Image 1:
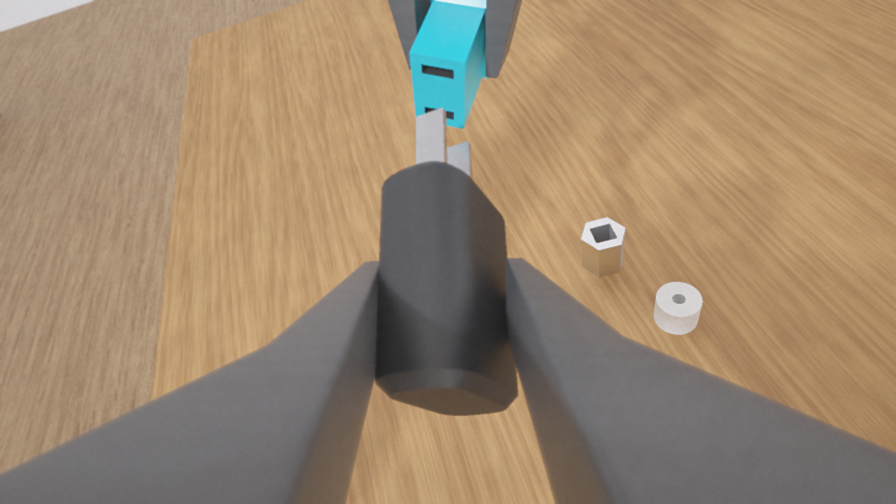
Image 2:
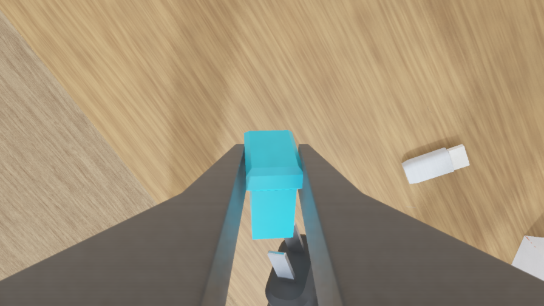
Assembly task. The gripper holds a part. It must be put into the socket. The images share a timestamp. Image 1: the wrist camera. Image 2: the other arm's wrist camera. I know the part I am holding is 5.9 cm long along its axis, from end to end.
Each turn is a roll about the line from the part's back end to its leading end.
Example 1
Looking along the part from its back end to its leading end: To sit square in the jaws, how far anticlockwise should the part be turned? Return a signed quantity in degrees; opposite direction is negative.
-26
